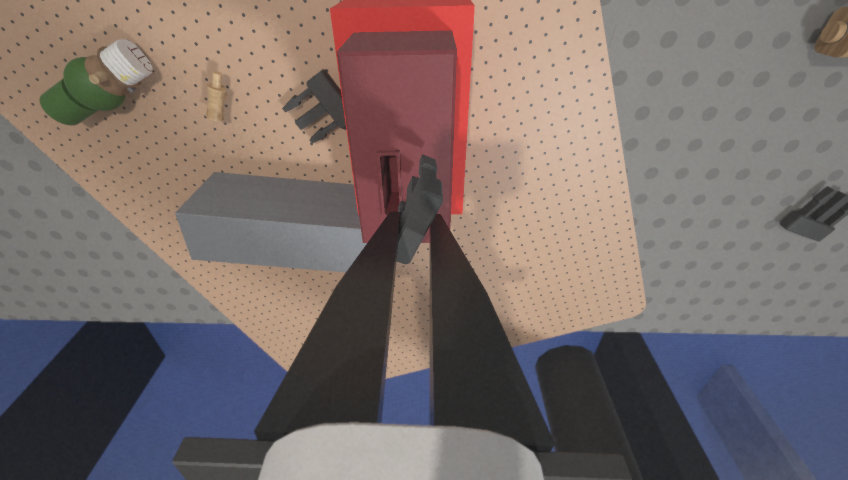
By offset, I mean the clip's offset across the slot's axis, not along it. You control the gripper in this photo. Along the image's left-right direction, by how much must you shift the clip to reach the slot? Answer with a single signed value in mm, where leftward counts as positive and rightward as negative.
+13.4 mm
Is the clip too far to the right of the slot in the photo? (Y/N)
Y
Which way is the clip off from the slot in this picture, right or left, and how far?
Right, 13.4 mm
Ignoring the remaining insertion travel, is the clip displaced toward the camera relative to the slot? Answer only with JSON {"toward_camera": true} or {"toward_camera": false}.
{"toward_camera": true}
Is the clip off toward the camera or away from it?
toward
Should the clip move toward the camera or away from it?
away
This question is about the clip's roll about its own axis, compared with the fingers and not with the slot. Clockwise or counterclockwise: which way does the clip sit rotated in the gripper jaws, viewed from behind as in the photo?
Clockwise
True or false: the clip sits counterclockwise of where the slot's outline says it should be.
False.
